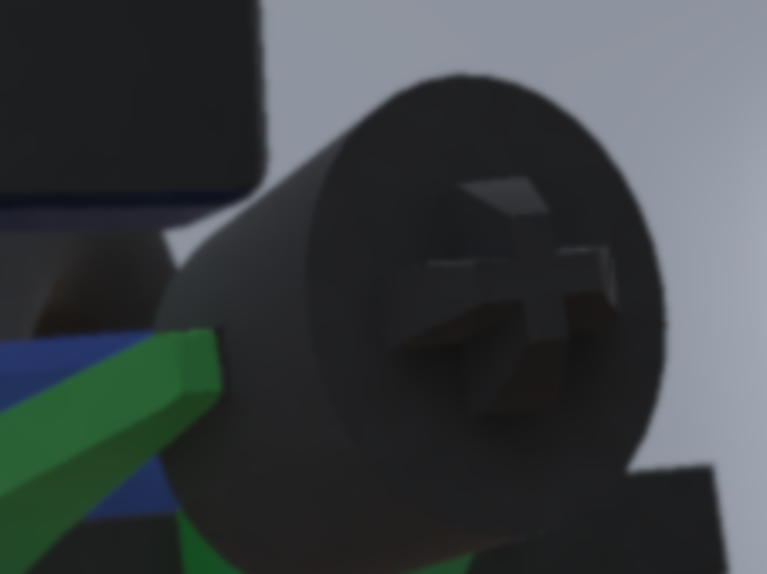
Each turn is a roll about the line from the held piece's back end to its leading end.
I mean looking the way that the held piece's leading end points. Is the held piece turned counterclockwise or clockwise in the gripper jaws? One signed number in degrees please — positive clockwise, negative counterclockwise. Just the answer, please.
2
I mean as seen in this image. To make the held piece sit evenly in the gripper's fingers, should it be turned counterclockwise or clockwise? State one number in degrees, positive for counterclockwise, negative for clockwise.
-2
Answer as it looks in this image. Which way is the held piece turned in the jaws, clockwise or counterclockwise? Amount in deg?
counterclockwise, 2°
